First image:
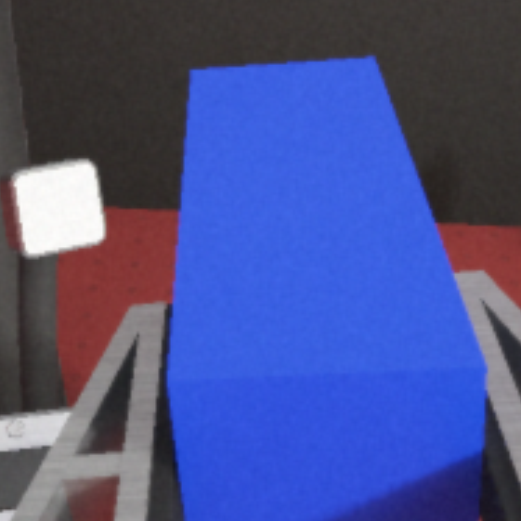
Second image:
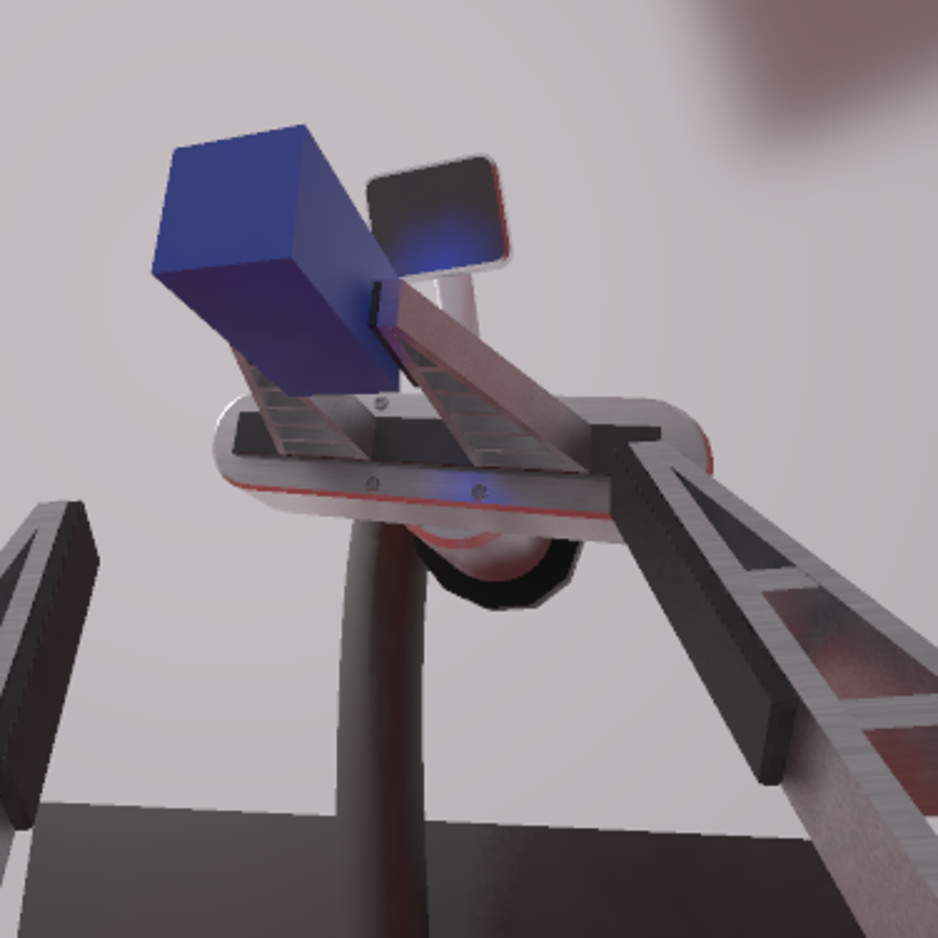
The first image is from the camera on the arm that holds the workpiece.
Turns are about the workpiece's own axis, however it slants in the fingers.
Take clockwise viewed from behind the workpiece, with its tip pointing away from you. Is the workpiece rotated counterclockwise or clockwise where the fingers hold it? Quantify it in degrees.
Clockwise, 3°

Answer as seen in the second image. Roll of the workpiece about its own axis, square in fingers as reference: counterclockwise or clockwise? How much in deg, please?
Counterclockwise, 3°

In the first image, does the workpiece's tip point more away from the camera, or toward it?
Away

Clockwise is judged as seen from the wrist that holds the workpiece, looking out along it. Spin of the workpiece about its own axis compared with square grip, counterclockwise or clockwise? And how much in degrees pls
Clockwise, 3°
